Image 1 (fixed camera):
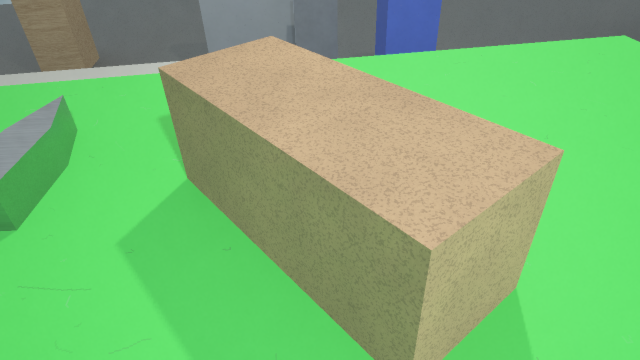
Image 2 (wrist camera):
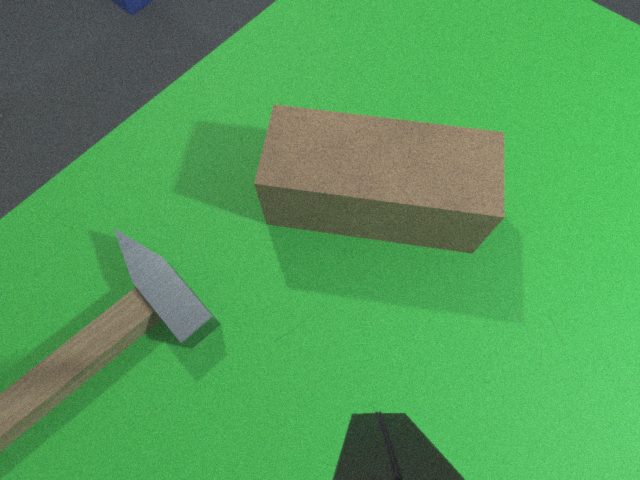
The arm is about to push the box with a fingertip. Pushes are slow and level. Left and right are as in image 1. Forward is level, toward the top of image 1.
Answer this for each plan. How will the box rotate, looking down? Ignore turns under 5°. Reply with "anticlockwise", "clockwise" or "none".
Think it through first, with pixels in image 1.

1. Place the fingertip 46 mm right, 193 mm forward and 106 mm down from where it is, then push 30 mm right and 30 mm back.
Center of mass: (322, 168)
Path: (179, 61) to (222, 80)
Looking along the push, its line passes 1 mm right of the center of mass.
That leaves almost no lever to turn it.
Answer: none
